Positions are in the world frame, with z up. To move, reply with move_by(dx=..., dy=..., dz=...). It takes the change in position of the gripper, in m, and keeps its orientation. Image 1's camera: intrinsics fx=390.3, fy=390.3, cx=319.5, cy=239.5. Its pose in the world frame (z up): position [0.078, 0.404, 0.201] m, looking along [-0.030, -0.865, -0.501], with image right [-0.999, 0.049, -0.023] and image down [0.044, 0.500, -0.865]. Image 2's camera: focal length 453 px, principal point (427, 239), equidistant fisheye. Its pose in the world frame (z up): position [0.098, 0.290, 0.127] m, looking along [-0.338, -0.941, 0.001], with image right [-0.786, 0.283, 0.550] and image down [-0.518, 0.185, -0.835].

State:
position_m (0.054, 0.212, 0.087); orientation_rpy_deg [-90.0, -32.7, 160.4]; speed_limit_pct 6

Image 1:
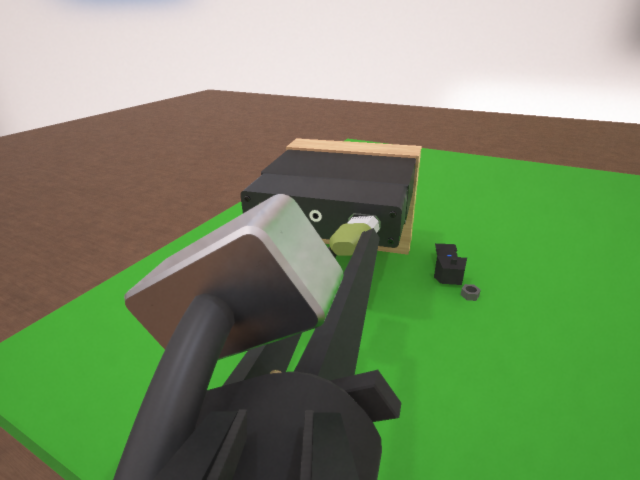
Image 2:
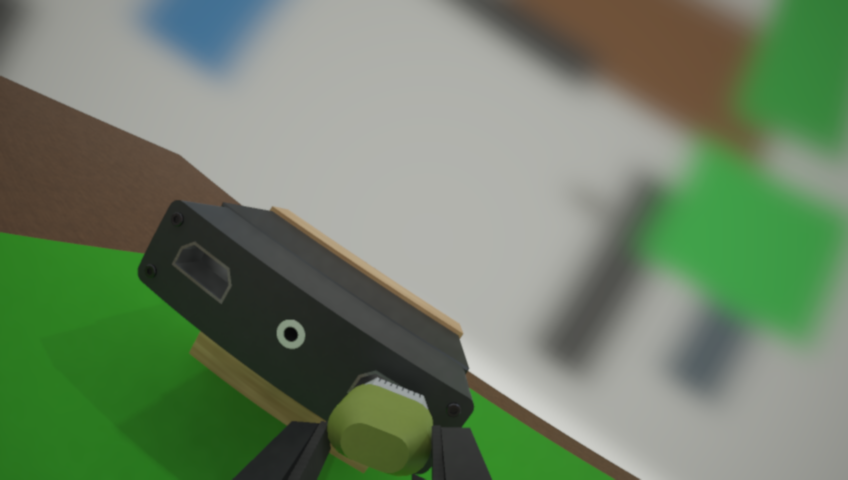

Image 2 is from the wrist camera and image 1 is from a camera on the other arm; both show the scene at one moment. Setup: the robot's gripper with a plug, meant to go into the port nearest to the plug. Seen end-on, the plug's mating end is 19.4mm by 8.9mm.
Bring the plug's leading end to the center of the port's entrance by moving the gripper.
move_by(dx=-0.002, dy=-0.008, dz=-0.003)
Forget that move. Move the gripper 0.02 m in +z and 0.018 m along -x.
move_by(dx=-0.018, dy=0.000, dz=0.020)
